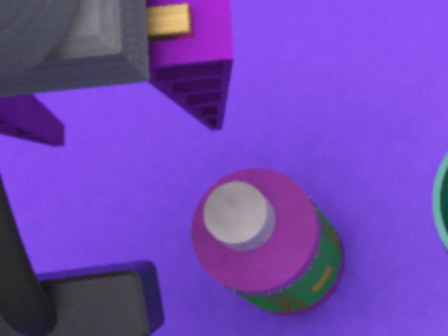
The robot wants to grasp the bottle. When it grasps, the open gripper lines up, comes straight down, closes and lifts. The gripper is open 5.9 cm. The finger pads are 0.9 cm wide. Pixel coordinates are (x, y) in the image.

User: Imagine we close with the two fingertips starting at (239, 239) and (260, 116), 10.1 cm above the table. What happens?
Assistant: A finger hits the bottle on the way in.
